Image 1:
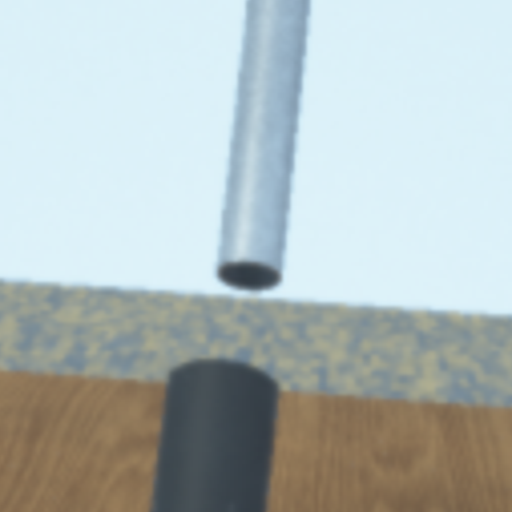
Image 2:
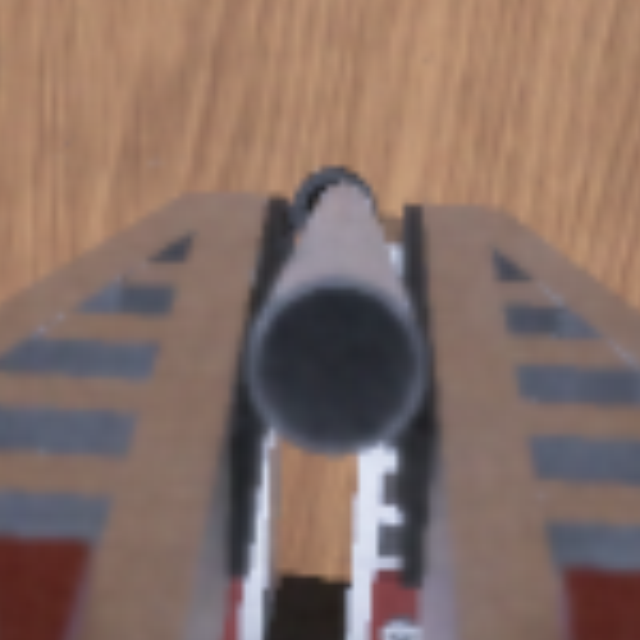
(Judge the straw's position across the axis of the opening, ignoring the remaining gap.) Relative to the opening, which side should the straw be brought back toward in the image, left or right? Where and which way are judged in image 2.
Left
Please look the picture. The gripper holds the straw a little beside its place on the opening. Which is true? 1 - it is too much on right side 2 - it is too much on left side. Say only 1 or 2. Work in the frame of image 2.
1
